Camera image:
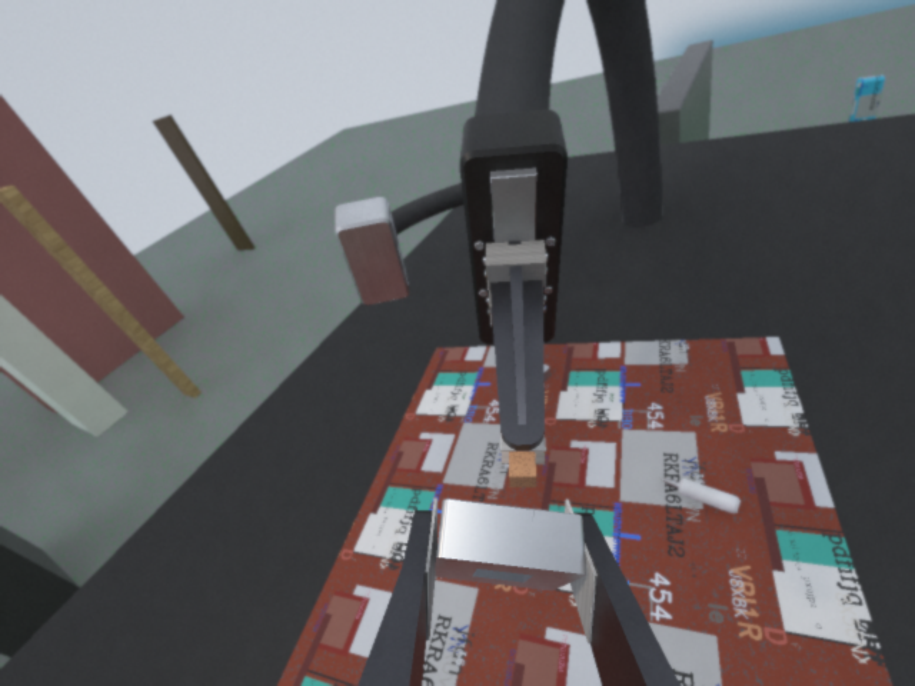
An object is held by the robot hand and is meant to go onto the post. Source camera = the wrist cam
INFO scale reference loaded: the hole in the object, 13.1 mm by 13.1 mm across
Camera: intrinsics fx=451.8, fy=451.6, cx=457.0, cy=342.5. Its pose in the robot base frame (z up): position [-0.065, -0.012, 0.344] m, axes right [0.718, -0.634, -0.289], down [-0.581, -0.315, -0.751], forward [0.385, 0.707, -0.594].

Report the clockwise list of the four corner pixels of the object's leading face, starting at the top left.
(443, 497), (584, 514), (551, 542), (439, 529)
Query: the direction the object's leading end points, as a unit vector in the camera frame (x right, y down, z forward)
[0.10, -0.82, 0.56]
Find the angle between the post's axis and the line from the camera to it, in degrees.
66.7°
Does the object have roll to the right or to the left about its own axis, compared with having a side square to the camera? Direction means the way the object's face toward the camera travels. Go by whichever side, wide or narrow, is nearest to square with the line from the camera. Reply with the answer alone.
Right
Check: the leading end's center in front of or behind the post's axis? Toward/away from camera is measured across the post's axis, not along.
In front
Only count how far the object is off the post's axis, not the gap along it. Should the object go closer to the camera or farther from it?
Farther
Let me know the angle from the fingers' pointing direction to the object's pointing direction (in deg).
42.2°
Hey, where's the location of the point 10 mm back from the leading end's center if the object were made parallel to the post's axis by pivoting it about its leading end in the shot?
(504, 565)
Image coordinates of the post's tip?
(522, 481)
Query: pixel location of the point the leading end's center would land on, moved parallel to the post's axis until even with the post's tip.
(502, 417)
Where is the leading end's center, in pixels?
(503, 522)
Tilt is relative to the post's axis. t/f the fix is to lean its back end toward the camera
true
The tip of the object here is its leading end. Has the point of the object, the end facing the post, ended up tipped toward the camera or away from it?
Toward the camera
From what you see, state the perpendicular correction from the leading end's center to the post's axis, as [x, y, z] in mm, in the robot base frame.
[3.8, 7.8, -45.8]
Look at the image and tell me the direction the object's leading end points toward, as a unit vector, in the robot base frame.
[0.76, 0.59, 0.25]
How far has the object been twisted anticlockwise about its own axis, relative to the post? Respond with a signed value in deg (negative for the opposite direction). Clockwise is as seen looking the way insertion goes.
-10.2
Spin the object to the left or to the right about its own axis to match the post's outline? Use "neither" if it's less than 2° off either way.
Left
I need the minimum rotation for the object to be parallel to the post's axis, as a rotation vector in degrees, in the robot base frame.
[-4, 3, 4]
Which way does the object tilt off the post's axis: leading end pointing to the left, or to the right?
Right
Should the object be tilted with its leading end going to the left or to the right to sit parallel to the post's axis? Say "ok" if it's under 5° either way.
ok
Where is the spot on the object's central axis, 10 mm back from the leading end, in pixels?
(501, 565)
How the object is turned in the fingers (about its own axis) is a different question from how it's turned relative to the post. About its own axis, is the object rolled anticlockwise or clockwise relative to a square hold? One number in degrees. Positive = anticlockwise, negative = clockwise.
-3.8
